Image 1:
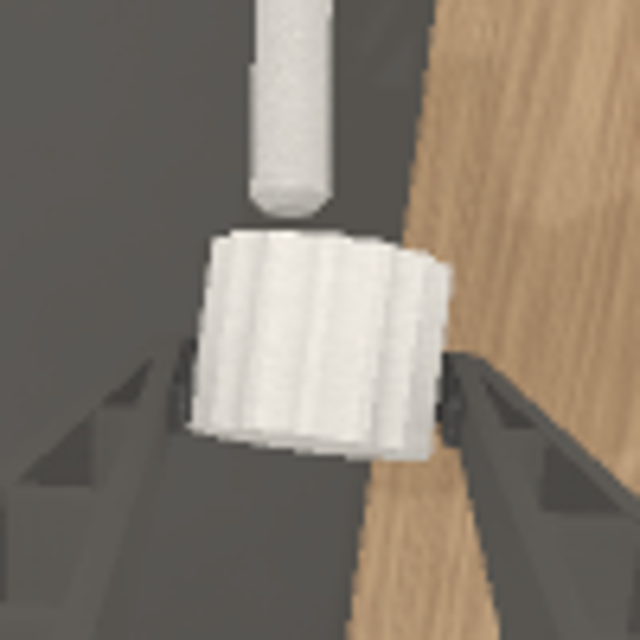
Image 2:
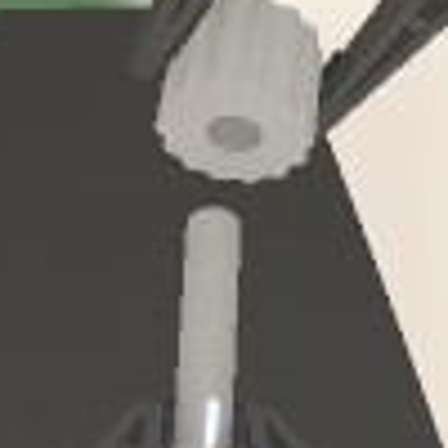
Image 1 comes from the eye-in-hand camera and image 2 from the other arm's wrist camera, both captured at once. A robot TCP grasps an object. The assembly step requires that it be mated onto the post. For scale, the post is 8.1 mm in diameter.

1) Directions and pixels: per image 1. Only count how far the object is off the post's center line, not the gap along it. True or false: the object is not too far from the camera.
True
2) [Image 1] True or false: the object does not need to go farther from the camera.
False
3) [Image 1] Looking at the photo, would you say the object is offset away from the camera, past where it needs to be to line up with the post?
No
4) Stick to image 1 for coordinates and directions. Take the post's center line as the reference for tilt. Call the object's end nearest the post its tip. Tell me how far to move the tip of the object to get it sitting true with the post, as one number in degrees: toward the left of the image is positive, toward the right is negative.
7°
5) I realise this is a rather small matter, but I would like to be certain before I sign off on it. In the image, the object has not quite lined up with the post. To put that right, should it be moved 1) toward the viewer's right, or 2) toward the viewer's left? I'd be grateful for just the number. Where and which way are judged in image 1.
2
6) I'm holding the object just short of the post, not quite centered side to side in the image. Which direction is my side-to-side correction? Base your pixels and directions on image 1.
Leftward.
